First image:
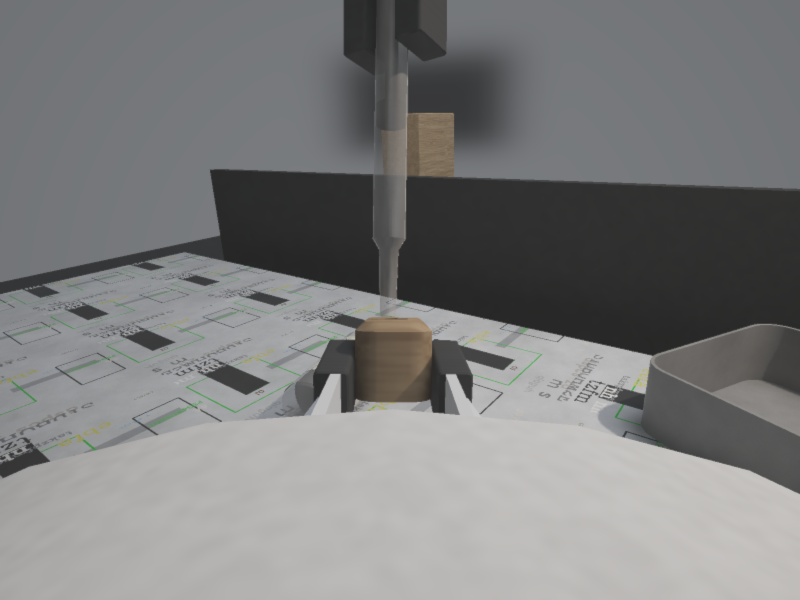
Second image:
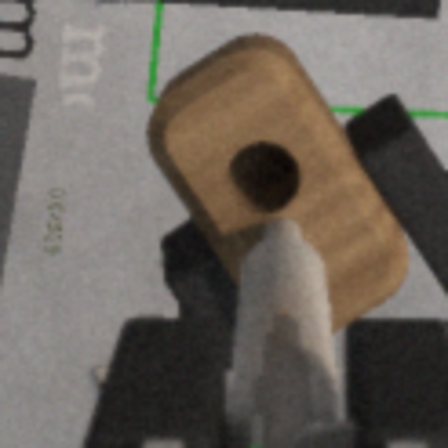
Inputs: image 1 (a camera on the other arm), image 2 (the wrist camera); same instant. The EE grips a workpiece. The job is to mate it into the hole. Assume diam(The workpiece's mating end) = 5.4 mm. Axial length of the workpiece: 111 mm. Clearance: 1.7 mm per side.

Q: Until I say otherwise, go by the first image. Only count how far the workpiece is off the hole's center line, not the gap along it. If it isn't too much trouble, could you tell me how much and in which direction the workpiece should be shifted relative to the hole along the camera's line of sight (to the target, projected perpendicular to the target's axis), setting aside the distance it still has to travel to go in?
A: 6.9 mm away from the camera

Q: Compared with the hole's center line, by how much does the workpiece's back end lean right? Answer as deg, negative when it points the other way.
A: 0
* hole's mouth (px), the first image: [394, 318]
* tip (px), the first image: [387, 316]
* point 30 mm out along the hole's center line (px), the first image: [395, 216]
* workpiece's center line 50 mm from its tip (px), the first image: [390, 138]
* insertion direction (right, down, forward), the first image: [-0.01, 1.00, 0.00]
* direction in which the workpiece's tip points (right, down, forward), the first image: [-0.02, 1.00, 0.00]
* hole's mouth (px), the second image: [263, 178]
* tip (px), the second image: [282, 234]
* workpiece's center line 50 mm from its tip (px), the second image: [283, 348]
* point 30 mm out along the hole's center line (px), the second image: [260, 232]
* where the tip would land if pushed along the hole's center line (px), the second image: [282, 232]
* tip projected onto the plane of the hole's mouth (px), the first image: [387, 319]
